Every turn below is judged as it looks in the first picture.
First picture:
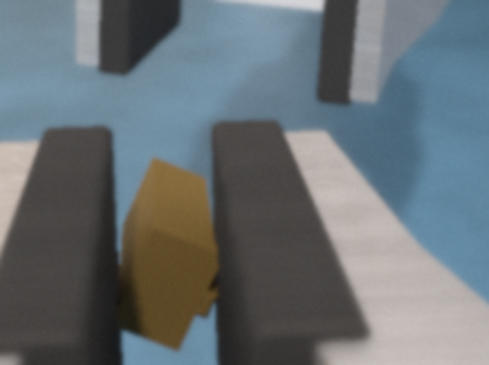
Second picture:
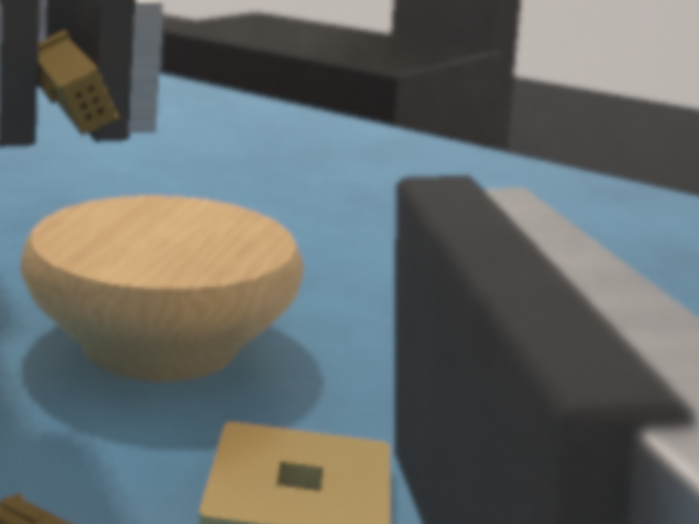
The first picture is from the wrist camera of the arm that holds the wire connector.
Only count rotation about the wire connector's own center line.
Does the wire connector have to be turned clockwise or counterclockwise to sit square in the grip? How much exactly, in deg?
Counterclockwise, 25°
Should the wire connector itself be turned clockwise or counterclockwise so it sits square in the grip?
Counterclockwise
